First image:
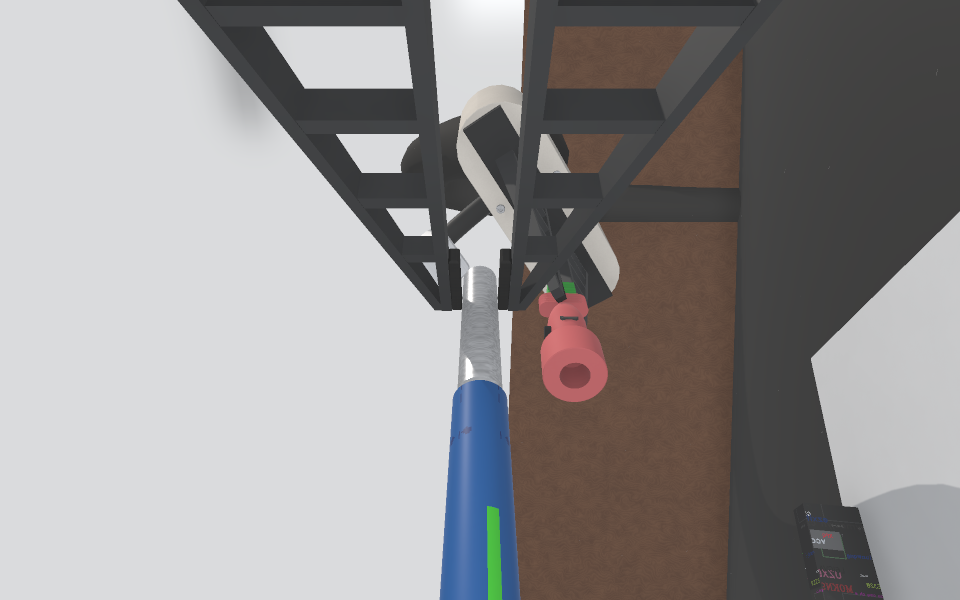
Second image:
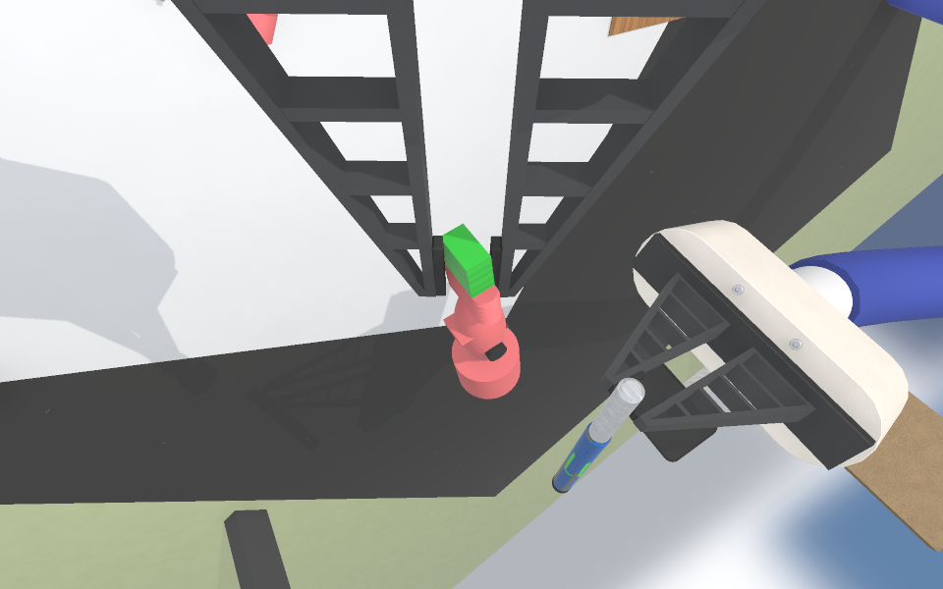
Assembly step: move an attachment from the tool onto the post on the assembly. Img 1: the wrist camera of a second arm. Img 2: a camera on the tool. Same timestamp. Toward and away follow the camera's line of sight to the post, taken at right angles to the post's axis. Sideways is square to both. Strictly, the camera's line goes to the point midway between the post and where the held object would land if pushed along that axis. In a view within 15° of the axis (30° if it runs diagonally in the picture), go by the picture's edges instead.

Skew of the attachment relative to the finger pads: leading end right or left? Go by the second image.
right
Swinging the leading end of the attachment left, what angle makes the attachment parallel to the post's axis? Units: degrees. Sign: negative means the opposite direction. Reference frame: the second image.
6.1
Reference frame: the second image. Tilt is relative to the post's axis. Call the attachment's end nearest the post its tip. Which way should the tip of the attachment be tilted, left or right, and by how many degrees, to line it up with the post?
Left, 6.1 degrees
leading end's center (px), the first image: (575, 375)
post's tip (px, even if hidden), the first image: (480, 277)
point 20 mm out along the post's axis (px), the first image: (480, 247)
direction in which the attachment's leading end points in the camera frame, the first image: [-0.07, 0.43, -0.90]
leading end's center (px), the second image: (488, 369)
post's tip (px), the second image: (632, 388)
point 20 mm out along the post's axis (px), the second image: (650, 364)
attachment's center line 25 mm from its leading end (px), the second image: (482, 335)
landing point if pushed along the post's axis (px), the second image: (488, 372)
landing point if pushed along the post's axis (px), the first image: (576, 381)
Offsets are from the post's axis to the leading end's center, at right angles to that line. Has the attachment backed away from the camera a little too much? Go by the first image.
Yes
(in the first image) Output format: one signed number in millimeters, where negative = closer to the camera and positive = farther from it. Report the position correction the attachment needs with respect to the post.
-41.6
